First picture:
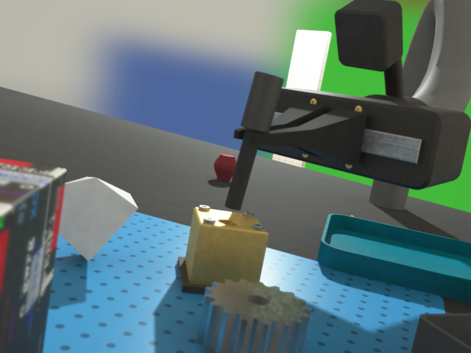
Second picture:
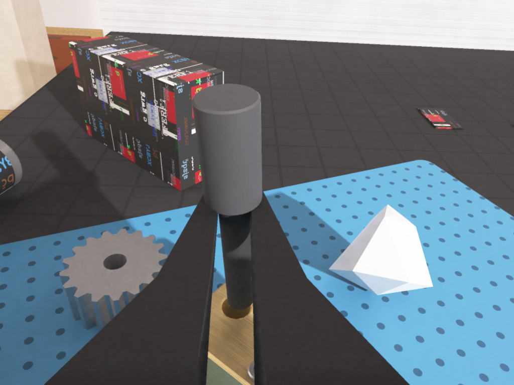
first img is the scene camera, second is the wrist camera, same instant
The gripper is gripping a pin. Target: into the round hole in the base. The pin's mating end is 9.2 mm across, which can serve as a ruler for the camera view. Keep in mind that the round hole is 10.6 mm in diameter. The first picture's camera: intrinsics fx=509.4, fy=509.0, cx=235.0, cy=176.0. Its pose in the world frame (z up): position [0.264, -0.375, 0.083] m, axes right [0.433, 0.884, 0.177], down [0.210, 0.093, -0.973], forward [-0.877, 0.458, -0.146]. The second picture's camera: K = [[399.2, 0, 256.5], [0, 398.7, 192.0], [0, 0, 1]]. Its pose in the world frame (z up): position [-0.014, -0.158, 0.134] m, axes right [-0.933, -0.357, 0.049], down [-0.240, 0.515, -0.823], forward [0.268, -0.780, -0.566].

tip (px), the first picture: (232, 207)
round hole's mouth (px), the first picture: (227, 222)
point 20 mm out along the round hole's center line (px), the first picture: (234, 187)
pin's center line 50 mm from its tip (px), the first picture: (257, 120)
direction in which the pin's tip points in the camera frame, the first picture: [-0.27, 0.95, 0.15]
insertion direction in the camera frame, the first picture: [-0.18, 0.97, 0.15]
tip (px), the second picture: (240, 298)
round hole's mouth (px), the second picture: (236, 305)
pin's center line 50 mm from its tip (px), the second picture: (232, 183)
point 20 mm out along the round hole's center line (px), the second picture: (237, 266)
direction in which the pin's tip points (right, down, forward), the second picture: [0.02, 0.79, 0.61]
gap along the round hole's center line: 8 mm
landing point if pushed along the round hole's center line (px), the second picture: (240, 313)
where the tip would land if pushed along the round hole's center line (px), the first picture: (230, 221)
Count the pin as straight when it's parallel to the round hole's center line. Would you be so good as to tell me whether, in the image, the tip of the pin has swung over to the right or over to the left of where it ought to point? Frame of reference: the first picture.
It has swung 5.2° over to the left.
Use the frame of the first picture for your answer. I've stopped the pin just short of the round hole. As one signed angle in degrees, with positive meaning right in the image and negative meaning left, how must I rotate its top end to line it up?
-5.2°
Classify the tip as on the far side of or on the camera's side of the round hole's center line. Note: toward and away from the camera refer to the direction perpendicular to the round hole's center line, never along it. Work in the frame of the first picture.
far side
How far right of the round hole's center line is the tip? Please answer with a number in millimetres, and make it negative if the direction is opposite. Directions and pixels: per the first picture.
1
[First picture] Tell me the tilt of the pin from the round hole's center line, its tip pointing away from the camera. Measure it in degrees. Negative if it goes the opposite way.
0.0
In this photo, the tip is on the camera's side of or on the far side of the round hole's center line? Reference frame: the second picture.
camera's side
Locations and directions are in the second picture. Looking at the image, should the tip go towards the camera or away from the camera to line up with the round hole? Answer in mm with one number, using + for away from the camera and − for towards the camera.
3
